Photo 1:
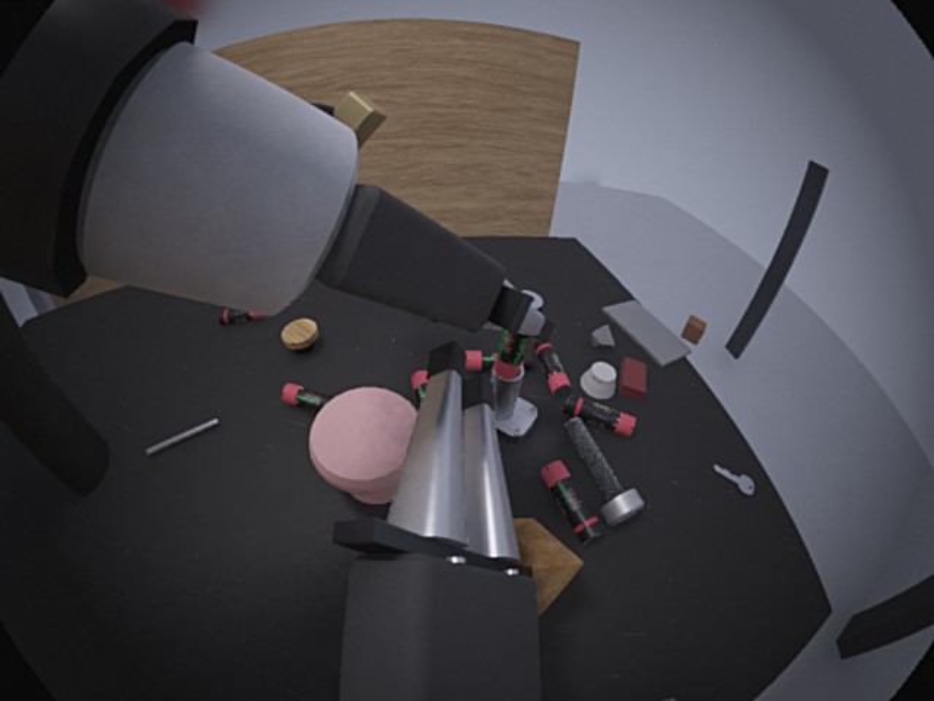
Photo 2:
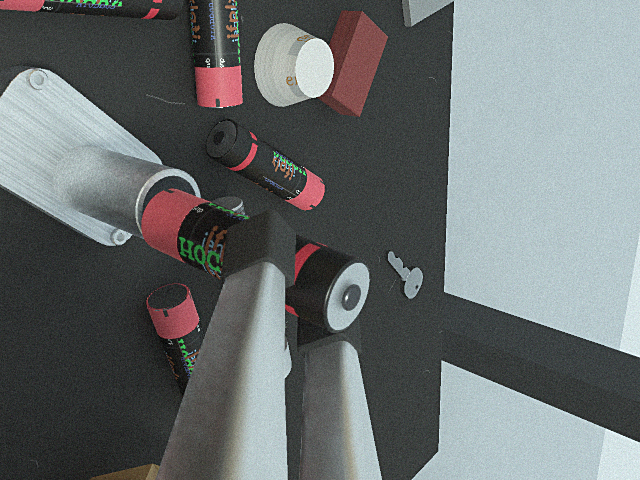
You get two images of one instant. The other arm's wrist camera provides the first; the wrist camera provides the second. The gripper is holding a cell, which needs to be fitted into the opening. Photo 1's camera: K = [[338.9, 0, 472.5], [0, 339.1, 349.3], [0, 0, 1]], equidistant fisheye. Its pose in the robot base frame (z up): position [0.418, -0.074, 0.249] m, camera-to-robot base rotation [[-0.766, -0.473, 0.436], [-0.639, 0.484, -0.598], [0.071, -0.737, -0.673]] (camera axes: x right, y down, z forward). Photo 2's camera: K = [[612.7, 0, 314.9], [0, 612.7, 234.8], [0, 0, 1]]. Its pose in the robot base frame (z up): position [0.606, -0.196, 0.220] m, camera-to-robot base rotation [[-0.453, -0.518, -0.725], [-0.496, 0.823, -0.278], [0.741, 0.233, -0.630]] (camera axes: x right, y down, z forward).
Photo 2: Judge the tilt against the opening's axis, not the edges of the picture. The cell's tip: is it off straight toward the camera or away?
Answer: Toward, by 5.6°.

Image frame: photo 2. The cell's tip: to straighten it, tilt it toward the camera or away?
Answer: Away, by 5.6°.

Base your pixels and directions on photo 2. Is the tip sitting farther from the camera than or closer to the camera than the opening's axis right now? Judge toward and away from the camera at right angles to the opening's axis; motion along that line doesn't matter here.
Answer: Closer

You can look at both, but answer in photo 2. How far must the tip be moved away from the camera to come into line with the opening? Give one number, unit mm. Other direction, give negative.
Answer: 1

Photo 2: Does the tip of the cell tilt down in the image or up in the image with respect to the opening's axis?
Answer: Up

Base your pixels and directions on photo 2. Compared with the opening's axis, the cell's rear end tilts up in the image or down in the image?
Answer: Down

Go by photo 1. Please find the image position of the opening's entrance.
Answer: [508, 369]

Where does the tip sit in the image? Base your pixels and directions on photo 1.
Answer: [505, 369]

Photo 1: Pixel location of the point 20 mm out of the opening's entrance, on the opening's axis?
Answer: [512, 349]

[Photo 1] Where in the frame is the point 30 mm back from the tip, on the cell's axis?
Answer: [515, 340]

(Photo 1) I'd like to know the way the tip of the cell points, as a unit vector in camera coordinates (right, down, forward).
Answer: [-0.15, 0.68, 0.72]

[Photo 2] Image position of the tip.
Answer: [166, 218]

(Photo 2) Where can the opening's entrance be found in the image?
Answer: [170, 207]

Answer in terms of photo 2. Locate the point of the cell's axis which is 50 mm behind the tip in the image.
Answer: [299, 275]

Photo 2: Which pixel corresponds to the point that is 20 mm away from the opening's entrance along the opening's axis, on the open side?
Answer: [213, 222]

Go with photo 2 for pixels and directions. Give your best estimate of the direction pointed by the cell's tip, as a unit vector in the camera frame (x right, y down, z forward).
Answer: [-0.78, -0.29, 0.55]

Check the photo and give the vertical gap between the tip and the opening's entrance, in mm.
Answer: 2 mm

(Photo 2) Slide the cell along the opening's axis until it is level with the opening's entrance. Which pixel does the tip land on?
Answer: [162, 217]

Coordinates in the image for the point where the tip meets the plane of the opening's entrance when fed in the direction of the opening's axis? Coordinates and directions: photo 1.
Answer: [505, 371]
